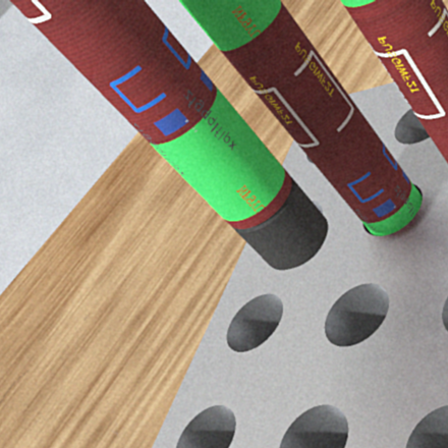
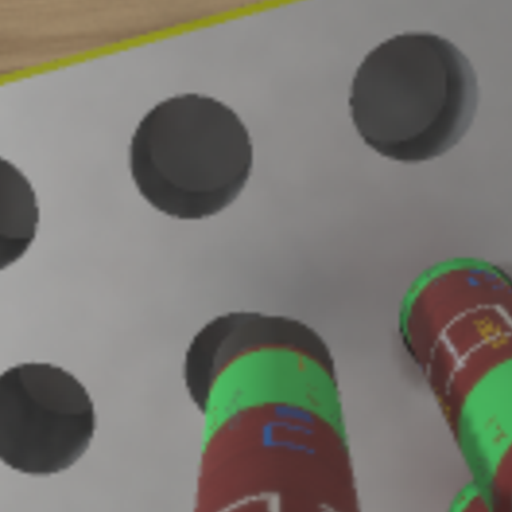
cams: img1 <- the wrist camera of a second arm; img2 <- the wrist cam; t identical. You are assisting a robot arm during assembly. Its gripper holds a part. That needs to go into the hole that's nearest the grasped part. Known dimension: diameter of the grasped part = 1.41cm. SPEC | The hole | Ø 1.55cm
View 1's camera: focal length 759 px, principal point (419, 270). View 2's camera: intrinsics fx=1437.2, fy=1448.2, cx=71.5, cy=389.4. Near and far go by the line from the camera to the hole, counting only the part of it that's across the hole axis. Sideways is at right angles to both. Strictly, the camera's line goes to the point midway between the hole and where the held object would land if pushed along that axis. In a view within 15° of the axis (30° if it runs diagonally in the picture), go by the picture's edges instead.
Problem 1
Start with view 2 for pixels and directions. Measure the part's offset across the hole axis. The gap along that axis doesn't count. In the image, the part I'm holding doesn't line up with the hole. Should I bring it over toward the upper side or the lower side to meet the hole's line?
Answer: lower
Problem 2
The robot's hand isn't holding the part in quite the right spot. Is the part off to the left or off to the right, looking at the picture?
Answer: It's off to the right.
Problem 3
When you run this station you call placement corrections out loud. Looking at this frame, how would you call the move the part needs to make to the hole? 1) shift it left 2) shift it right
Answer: 1
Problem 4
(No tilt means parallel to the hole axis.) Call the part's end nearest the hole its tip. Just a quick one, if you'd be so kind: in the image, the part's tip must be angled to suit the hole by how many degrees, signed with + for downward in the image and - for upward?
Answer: +2°
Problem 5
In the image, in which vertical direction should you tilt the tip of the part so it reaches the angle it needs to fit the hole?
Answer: Down
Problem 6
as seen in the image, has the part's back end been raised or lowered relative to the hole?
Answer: it's been lowered.
